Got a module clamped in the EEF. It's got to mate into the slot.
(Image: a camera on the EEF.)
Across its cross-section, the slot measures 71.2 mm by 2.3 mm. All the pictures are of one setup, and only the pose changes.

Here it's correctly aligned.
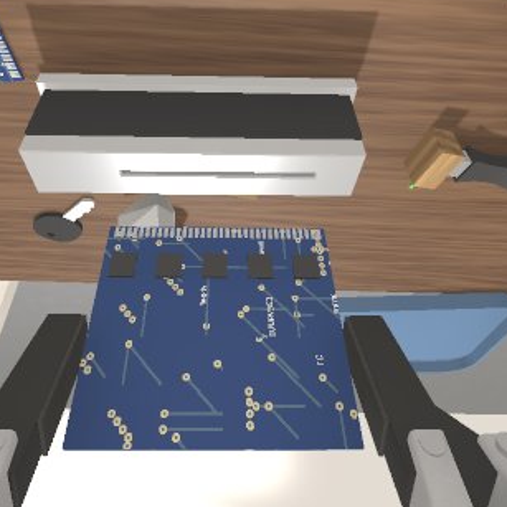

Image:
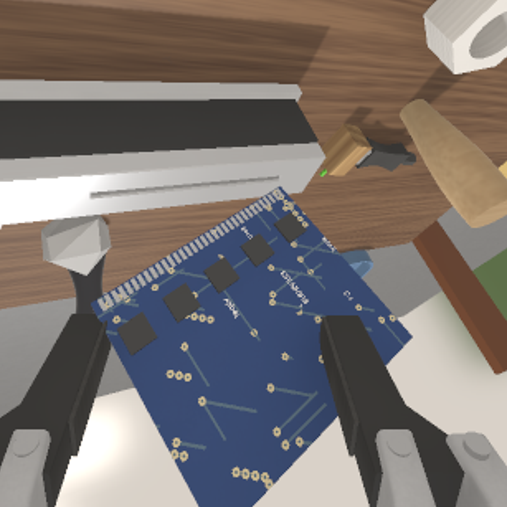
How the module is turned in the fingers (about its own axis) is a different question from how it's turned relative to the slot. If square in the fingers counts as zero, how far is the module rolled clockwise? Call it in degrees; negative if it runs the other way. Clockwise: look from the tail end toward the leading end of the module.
9
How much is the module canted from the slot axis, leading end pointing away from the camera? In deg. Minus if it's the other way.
-8
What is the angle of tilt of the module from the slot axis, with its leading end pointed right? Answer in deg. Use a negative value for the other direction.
-19
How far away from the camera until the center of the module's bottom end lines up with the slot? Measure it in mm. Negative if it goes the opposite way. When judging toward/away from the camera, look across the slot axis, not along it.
9
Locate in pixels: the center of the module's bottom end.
[196, 238]
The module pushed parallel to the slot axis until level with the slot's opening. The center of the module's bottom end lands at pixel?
[179, 177]

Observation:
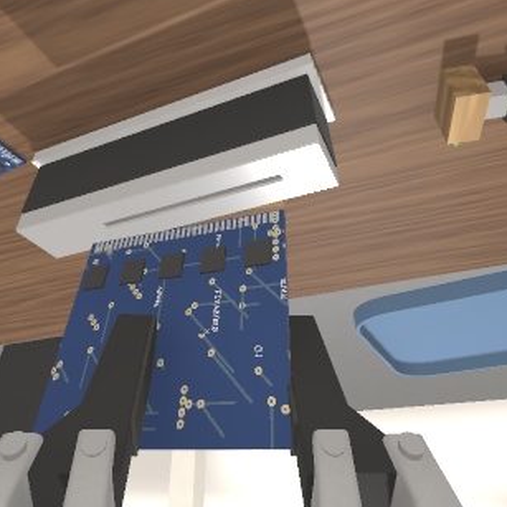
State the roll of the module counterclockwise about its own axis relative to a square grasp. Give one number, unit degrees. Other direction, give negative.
24
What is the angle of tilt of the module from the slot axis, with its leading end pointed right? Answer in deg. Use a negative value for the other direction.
3
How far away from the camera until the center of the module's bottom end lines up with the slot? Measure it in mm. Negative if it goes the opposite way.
3
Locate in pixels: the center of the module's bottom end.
[182, 228]
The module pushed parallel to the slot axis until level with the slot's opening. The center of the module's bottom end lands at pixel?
[184, 198]

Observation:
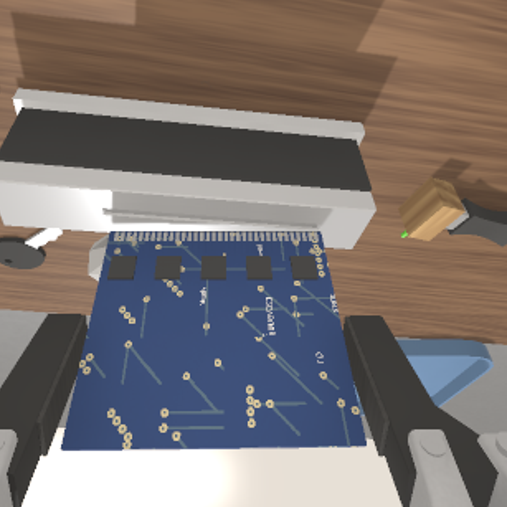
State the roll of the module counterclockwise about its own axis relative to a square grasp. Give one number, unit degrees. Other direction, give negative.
0
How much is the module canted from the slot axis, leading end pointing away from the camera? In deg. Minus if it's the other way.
2
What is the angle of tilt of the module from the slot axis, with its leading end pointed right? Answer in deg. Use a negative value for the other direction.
0
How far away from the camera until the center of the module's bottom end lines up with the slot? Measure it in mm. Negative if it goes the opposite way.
-4
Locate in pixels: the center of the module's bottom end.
[216, 232]
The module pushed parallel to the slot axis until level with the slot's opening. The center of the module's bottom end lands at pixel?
[216, 226]
